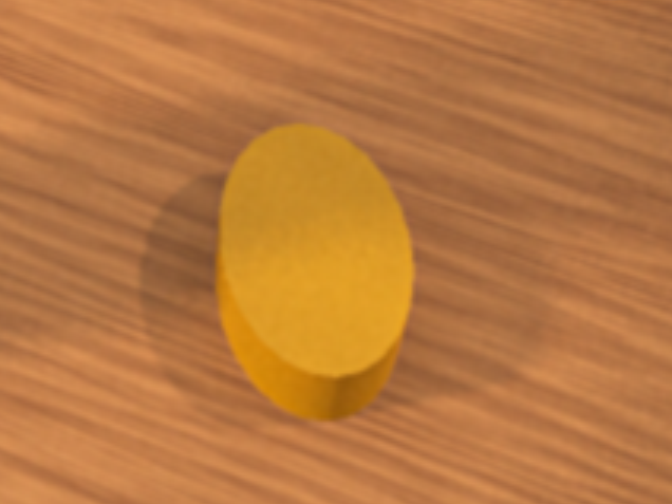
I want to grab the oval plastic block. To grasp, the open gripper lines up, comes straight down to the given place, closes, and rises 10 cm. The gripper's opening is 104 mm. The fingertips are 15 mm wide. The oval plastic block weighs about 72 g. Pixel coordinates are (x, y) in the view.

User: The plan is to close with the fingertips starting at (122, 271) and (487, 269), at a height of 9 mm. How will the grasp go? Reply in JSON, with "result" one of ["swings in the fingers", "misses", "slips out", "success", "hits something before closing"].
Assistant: {"result": "success"}
